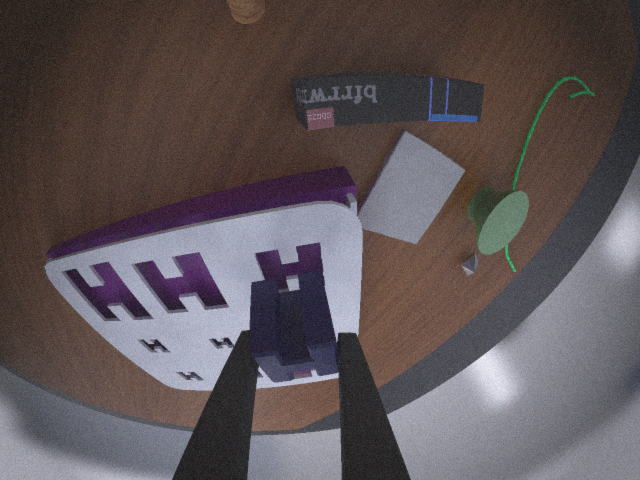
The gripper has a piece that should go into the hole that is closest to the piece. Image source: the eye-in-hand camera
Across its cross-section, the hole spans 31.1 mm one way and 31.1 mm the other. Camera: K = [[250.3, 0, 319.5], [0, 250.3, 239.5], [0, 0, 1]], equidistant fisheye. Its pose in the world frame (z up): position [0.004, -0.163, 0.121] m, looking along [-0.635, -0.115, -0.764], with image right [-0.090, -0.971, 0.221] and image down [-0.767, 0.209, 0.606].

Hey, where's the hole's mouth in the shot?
(292, 271)
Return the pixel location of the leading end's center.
(292, 296)
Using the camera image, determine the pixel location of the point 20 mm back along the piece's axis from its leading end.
(296, 333)
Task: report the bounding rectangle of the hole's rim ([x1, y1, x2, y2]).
[255, 242, 324, 294]
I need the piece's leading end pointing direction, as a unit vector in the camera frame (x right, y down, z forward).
[-0.15, -0.62, 0.77]
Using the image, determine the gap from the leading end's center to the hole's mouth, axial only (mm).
15.8
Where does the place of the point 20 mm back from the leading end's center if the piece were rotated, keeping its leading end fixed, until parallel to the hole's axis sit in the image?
(296, 333)
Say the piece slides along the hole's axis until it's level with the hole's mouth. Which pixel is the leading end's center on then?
(289, 271)
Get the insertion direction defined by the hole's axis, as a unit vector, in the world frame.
[0.00, -0.07, -1.00]
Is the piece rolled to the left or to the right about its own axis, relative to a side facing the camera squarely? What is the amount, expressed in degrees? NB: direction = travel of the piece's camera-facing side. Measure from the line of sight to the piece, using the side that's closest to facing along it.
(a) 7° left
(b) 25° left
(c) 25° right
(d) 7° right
a
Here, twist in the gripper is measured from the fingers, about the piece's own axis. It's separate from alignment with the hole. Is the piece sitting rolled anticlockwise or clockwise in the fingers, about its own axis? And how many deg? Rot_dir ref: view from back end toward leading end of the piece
6° anticlockwise
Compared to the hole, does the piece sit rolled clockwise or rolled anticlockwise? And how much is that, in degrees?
1° anticlockwise
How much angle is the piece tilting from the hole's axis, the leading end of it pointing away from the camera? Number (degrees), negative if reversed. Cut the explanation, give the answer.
0
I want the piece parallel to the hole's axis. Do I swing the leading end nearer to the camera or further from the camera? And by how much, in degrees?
0°
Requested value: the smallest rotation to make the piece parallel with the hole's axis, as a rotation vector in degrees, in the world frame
[0, 0, 0]
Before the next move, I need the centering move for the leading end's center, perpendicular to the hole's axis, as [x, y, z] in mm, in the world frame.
[-0.1, -1.2, 0.1]
